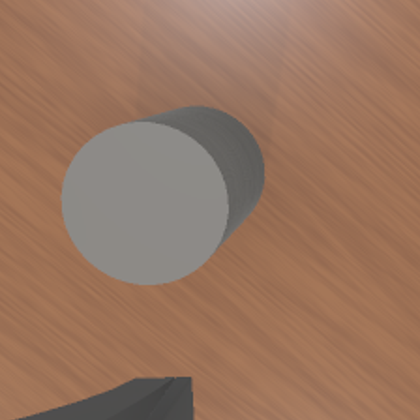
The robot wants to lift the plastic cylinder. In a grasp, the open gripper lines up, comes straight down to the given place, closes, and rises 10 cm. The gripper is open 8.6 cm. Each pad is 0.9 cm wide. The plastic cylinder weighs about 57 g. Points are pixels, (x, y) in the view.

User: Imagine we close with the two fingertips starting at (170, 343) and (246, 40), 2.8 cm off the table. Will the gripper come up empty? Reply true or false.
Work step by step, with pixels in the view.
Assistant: Way in: clear.
The fingers overlap it by 2.2 cm from their tips.
Width at the pads: 3.7 cm
Once gripped, the pads press on it about 15° from head-on.
Weight: about 57 g
Center of mass: (174, 186), 1.0 cm horizontally from the middle of where it's gripped
The pads can hold that.
Answer: false
